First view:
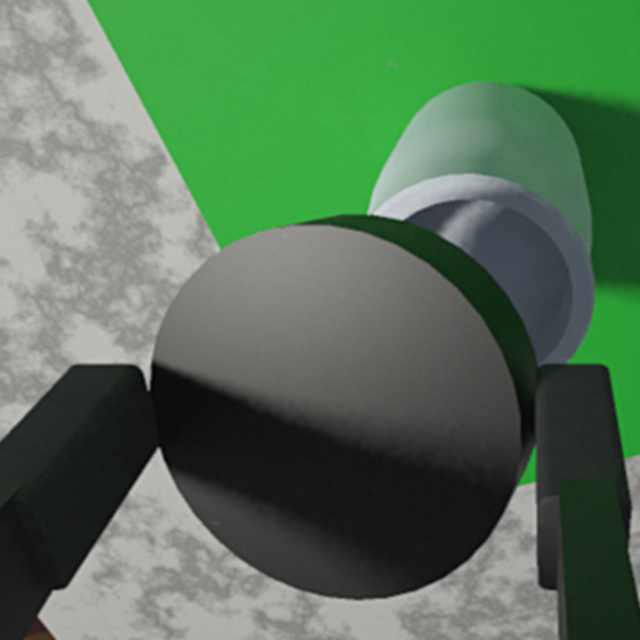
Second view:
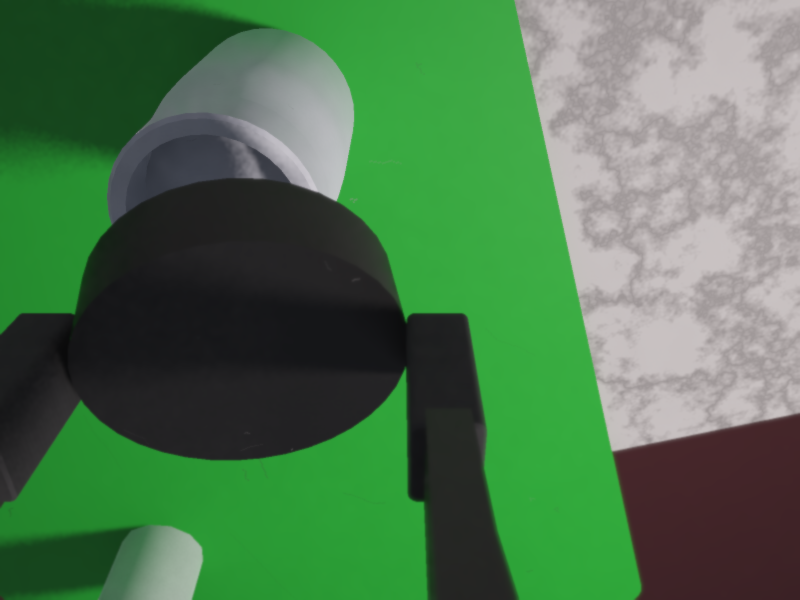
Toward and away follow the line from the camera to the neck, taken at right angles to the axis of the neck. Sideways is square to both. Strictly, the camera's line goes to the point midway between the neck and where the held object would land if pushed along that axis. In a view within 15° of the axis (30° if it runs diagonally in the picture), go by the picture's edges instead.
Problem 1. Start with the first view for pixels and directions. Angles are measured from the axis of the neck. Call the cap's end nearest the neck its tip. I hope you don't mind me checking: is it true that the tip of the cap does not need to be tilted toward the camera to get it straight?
No
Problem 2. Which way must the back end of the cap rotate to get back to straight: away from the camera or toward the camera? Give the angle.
Away from the camera, 10°
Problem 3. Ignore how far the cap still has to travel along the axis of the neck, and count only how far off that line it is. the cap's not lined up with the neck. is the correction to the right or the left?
to the right
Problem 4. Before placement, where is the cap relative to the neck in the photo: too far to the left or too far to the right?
It's too far to the left.
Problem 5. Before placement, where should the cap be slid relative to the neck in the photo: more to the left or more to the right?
It should be slid more to the right.
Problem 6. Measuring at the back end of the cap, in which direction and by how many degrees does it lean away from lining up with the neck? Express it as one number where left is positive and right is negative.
+14°
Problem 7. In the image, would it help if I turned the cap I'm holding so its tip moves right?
No
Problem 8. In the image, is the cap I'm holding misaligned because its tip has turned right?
Yes
